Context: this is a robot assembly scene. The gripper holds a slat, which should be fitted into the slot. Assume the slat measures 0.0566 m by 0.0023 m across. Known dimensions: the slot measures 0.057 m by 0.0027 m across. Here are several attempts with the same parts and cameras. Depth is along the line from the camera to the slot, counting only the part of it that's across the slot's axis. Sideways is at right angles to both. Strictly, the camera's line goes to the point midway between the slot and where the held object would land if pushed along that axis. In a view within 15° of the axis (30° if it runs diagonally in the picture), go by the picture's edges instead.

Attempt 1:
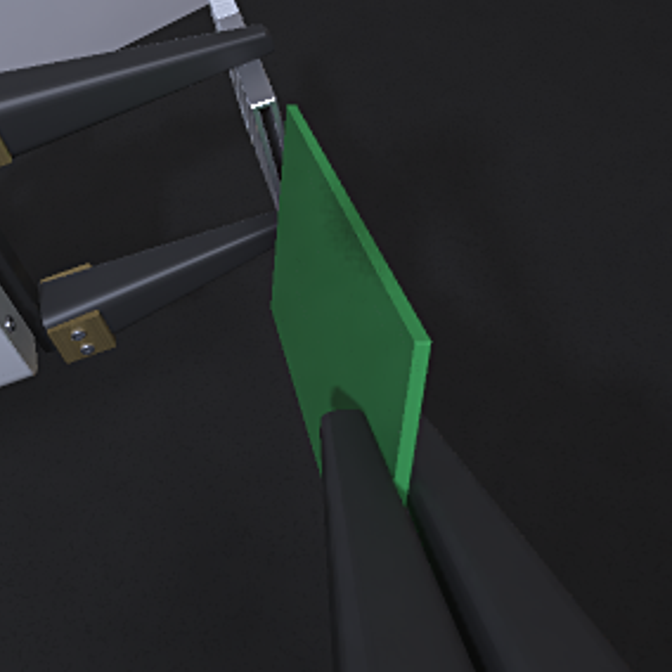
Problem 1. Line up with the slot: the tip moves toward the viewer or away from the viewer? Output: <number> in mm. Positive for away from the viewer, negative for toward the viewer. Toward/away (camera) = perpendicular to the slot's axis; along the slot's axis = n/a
+2.0
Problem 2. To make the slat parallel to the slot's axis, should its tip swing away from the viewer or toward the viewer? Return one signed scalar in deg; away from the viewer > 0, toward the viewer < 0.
-20
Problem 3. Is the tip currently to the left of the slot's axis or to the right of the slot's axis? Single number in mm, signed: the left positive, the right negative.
+3.1
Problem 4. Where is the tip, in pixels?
(282, 211)
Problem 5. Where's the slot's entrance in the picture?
(286, 186)

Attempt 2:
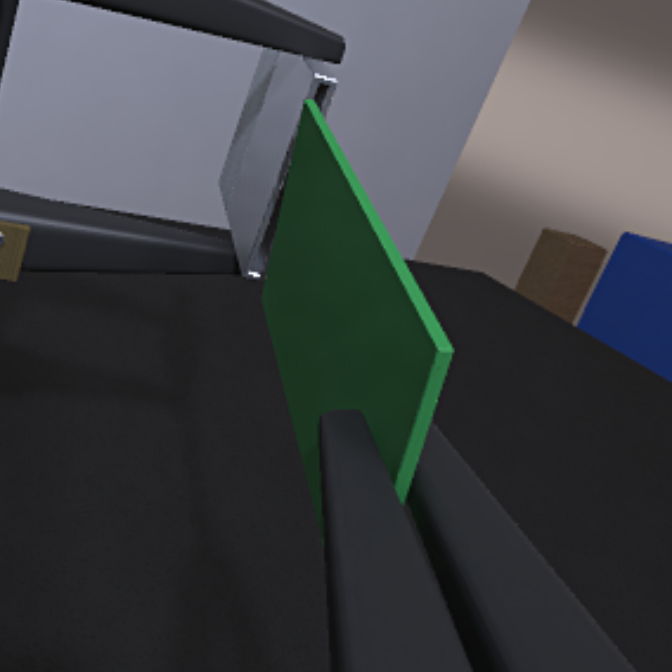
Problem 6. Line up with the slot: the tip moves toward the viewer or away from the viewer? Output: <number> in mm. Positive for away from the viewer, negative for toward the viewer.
+1.5
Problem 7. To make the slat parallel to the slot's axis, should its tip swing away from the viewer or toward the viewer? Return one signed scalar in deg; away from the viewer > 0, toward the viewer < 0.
+1
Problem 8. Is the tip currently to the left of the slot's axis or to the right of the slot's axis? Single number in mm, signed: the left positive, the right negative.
+2.5
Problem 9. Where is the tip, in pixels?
(286, 203)
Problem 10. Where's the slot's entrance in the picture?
(288, 183)

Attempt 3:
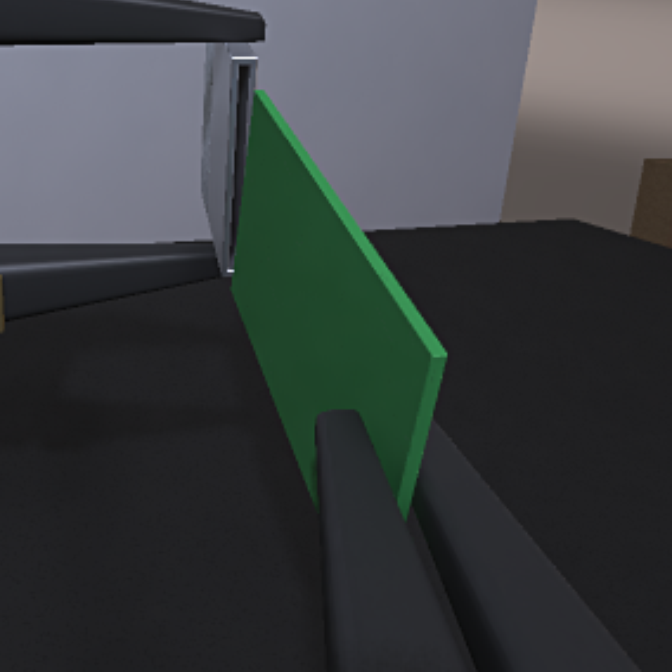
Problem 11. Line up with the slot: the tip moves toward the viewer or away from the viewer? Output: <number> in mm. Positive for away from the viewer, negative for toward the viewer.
-2.7
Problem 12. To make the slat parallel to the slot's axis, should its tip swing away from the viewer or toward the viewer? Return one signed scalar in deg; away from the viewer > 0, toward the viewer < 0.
+8
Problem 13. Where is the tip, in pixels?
(246, 194)
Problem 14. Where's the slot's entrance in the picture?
(239, 172)

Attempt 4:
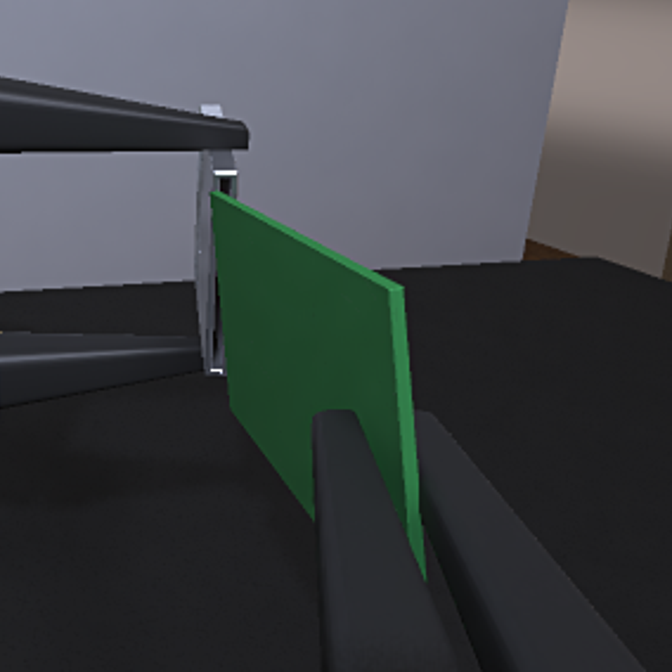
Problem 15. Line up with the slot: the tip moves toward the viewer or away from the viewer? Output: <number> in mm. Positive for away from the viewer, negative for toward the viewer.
0.0
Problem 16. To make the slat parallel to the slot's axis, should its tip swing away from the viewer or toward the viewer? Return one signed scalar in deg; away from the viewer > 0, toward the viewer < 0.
-12
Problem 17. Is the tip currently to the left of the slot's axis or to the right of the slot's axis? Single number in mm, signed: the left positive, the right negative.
+0.1
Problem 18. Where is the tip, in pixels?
(224, 300)
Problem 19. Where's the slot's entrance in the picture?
(220, 278)

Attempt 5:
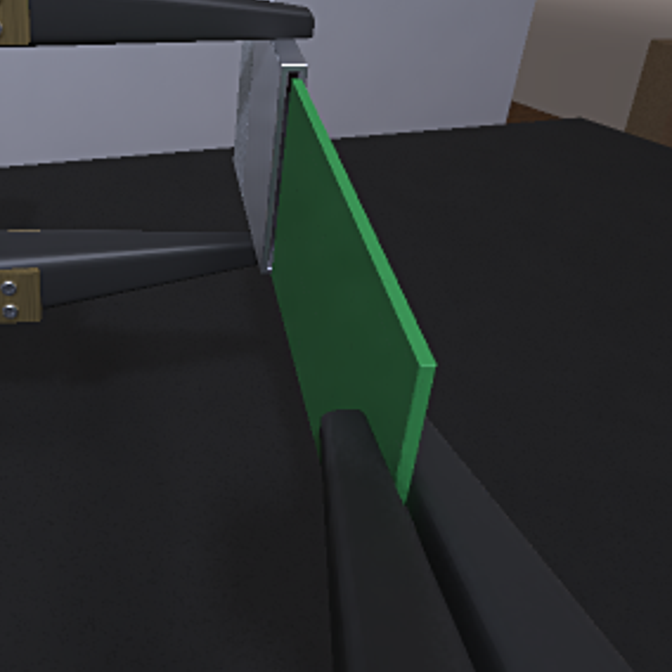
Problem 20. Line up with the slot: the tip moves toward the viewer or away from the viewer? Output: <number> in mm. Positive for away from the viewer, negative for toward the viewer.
0.0
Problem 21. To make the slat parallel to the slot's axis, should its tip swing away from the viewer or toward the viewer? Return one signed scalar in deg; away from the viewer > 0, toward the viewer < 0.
0
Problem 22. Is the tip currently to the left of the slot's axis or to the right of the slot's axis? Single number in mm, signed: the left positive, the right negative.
0.0
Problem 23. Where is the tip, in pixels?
(285, 182)
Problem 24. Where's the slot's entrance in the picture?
(283, 176)

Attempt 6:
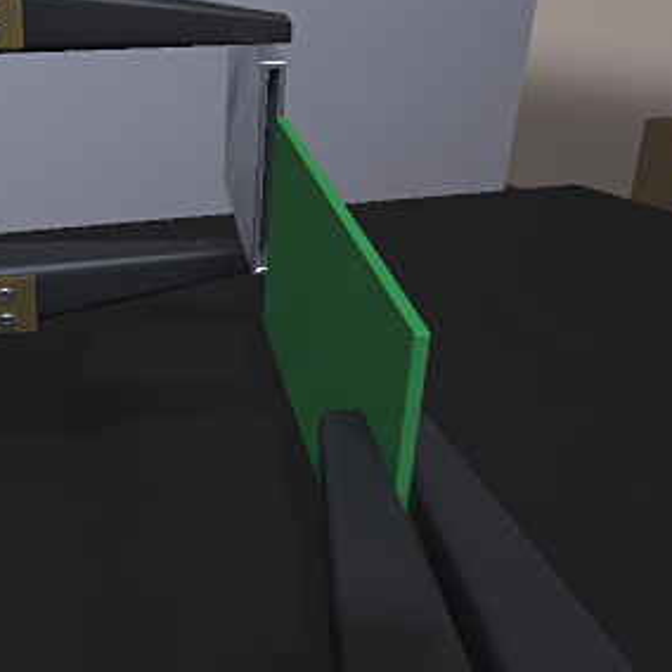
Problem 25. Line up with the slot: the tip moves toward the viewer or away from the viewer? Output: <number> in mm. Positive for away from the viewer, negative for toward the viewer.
-8.0
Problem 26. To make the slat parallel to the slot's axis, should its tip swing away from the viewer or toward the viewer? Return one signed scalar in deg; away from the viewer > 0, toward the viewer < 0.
-1
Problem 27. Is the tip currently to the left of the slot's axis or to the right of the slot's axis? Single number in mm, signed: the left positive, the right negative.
+3.5
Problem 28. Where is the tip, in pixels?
(273, 222)
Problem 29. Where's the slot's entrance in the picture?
(268, 173)

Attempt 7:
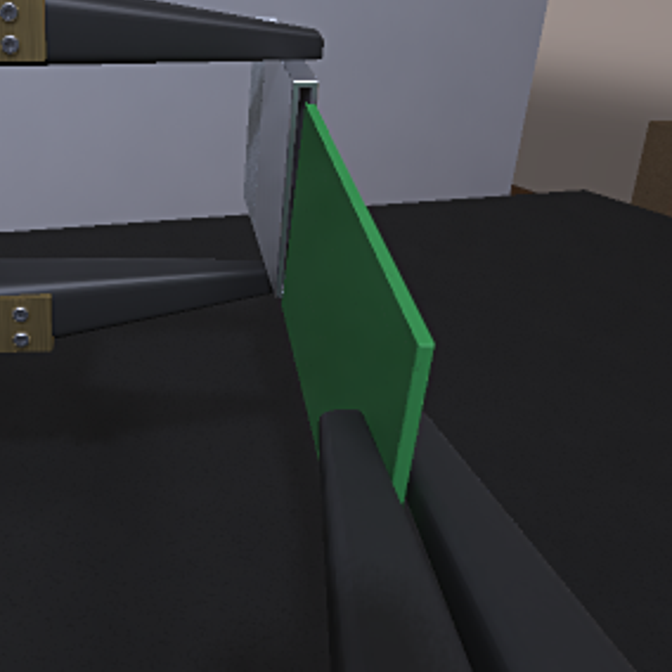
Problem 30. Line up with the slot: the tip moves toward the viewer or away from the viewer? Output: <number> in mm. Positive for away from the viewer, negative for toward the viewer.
-2.6
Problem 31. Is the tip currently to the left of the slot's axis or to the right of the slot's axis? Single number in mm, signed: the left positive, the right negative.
+1.2
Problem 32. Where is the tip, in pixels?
(297, 208)
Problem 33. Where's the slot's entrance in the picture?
(296, 194)

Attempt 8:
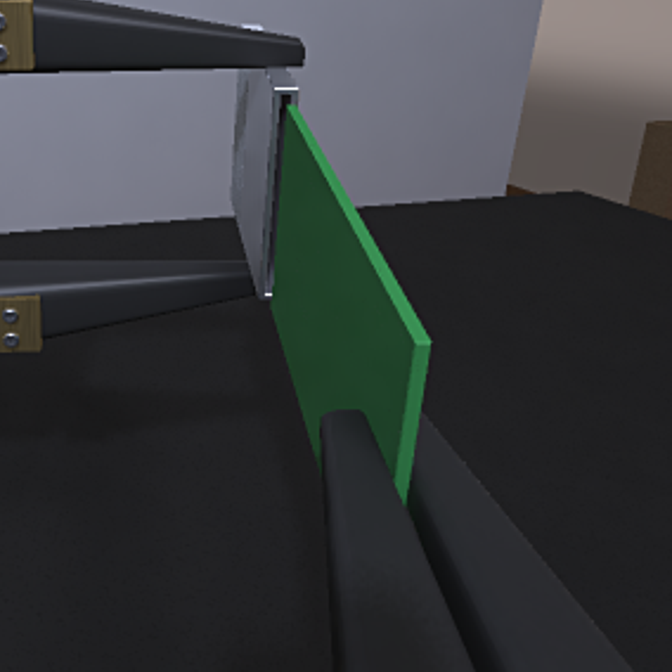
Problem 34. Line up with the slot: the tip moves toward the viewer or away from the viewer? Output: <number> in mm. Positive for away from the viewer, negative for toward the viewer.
0.0
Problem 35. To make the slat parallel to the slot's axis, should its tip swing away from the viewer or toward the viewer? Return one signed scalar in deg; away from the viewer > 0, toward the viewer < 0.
0
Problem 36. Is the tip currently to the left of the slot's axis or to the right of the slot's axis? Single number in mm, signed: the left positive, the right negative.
0.0
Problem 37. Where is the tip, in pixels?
(282, 211)
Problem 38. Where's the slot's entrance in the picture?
(278, 199)
